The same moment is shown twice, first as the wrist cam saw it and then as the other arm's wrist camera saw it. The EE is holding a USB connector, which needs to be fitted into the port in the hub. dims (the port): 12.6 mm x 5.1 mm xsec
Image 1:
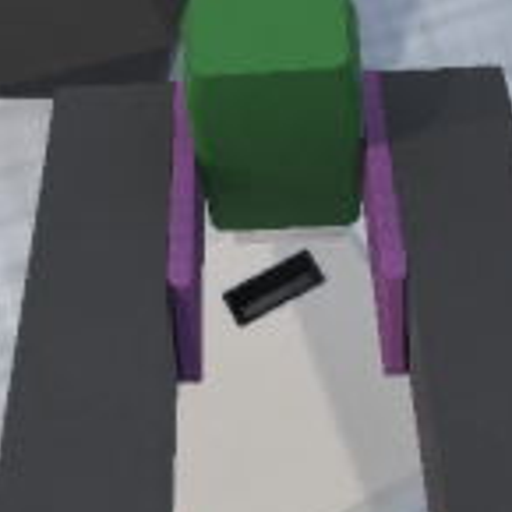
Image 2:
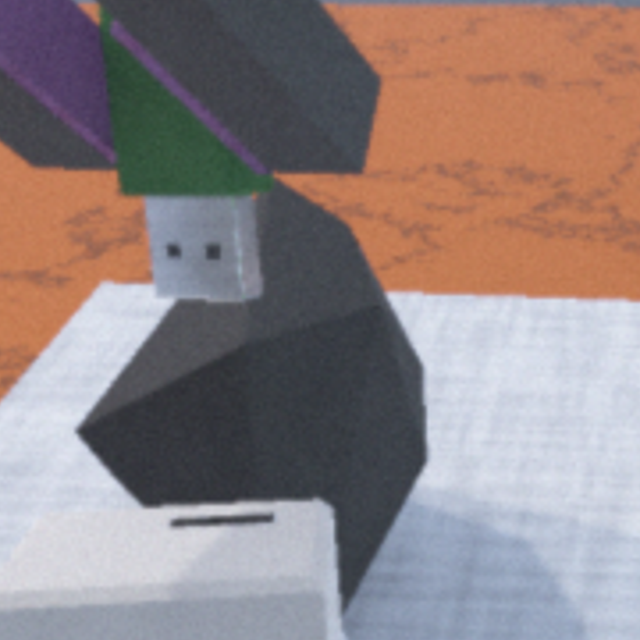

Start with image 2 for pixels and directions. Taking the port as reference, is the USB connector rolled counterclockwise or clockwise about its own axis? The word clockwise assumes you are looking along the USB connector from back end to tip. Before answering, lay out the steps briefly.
Across its tip, its midline runs from (164, 296) to (253, 298)
Matched to the port, that would run from (156, 299) to (260, 295)
So it's rolled about 27° clockwise
=> clockwise

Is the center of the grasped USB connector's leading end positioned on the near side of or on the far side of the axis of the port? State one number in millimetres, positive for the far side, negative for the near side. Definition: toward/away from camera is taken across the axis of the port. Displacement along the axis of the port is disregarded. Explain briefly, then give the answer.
Image 2: tip at (208, 297), port at (222, 520)
Image 1: tip at (287, 223), port at (273, 287)
Let g be the gap along the axis, d the offset away from image 2's camera, and s the offset to the right in image 2
s ≈ 0.8 mm
In image 2 it looks 26.7 mm out along the axis: 0.97 g + 0.23 d = 26.7
In image 1 it looks 6.8 mm out along the axis: 0.32 g + 0.82 d + 0.48 s = 6.8
Solving: g = 28.3 mm, d = -3.2 mm
=> -3.2

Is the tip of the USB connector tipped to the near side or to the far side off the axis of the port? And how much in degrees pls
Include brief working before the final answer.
If it were straight, the USB connector would be seen about 84° from end-on
It's seen about 84° from end-on
Its back end leans 84 - 84 = 0°
=> 0°

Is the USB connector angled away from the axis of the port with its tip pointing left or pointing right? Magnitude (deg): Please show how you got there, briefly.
Tip at (208, 297)
10 mm back along its center line: (199, 211)
If it were straight, that would be at (201, 211)
The difference has a component of 1.3 px left
At about 8.84 px/mm, that's 1.3 / 8.84 = 0.1 mm
Its back end leans asin(0.1 / 10) = 1° that way, so its tip points right
=> right, 1°

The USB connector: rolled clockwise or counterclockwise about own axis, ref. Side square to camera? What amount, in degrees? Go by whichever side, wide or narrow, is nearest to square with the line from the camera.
clockwise, 33°
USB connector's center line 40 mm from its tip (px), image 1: (272, 64)
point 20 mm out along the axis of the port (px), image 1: (268, 232)
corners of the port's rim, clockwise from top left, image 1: (220, 294), (306, 247), (326, 280), (239, 328)
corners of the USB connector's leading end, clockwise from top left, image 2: (154, 298), (175, 294), (263, 295), (243, 300)
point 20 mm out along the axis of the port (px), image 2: (208, 362)
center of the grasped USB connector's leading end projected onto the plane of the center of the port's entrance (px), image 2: (229, 526)
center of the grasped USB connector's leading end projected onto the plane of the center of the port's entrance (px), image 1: (292, 303)

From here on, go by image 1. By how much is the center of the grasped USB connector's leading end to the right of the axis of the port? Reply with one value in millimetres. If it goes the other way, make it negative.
2.2

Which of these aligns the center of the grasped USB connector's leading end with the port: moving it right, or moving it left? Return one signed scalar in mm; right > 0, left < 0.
-2.2
